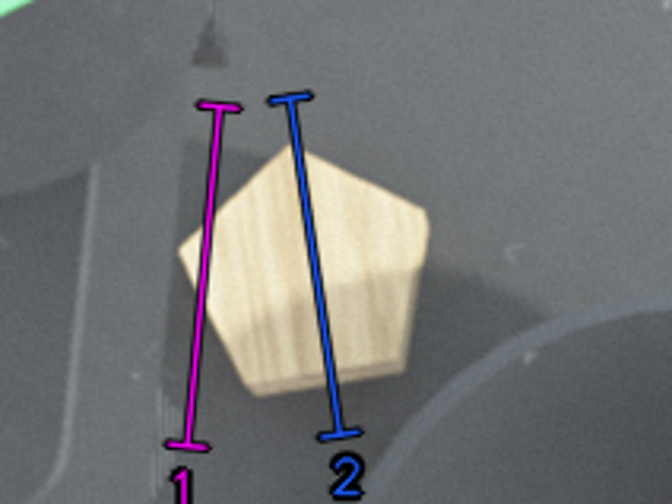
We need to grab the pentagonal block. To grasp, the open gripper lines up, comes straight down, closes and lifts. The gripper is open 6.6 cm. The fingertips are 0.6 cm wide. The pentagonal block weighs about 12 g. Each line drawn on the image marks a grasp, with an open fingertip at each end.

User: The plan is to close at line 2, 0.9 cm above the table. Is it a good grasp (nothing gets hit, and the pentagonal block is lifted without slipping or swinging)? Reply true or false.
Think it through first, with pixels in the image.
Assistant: Open fingertips: (290, 98) and (340, 434)
Way in: clear.
The fingers overlap it by 0.5 cm from their tips.
Width at the pads: 4.3 cm
Once gripped, the pads press on it head-on.
Weight: about 12 g
Center of mass: (311, 277), 0.2 cm horizontally from the middle of where it's gripped
The pads can hold that.
Answer: true
